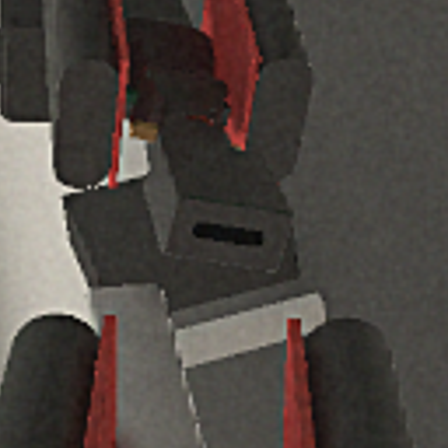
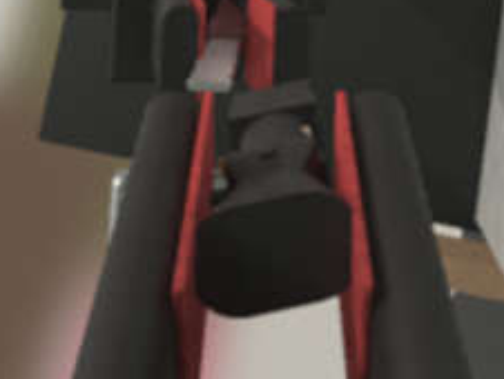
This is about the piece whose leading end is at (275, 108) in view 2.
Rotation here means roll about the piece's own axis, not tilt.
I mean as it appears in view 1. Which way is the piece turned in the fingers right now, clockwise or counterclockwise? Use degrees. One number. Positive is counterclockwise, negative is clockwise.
-12
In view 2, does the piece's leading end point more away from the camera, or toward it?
away
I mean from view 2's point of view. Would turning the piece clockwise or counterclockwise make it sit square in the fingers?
clockwise
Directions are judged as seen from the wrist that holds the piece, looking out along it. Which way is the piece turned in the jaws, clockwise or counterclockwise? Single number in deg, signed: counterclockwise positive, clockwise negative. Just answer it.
12
